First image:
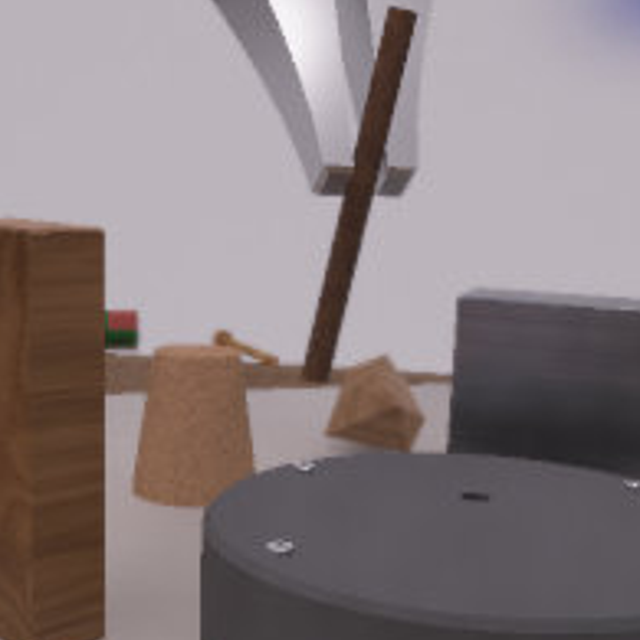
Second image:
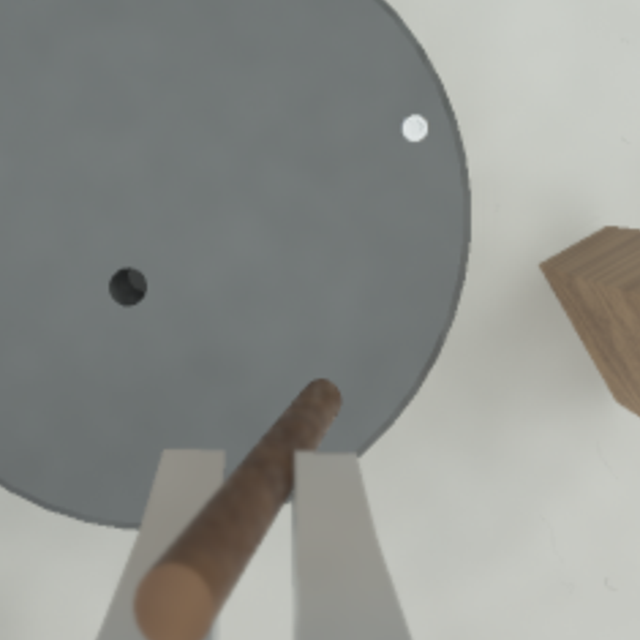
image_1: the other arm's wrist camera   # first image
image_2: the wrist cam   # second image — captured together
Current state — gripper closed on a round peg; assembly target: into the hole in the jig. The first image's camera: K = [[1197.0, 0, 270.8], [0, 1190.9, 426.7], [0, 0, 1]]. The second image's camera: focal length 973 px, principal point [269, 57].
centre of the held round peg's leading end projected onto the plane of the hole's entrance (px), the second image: [314, 370]
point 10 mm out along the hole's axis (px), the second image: [118, 293]
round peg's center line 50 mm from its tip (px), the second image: [244, 507]
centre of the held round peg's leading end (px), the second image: [321, 399]

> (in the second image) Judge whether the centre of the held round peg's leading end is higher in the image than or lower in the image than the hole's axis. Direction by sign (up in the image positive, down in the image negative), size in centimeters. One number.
-1.33

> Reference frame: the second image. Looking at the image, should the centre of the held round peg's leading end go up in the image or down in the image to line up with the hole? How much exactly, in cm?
up, 1.33 cm
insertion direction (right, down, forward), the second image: [0.00, 0.13, 0.99]

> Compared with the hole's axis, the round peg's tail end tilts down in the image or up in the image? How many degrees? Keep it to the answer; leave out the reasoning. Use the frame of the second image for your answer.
up, 1°

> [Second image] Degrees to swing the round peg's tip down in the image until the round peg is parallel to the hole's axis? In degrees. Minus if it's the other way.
-1
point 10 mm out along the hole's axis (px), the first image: [479, 449]
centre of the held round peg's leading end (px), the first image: [313, 380]
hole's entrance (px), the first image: [475, 497]
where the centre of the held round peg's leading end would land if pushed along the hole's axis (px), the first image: [309, 485]
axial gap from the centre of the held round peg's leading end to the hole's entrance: 2.20 cm
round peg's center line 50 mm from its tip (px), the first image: [374, 130]

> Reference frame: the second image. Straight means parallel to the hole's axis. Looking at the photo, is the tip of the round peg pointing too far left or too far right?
It's pointing too far right.

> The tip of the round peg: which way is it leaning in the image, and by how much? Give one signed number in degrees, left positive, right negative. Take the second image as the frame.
-11°
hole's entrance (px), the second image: [128, 286]

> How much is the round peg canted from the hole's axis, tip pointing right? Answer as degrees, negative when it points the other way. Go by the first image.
-11

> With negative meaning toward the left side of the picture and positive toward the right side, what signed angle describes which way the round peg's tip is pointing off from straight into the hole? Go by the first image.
-11°

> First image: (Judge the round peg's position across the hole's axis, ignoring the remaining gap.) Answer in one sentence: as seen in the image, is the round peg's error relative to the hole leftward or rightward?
Its error is leftward.

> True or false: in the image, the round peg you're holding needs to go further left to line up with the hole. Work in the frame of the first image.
False
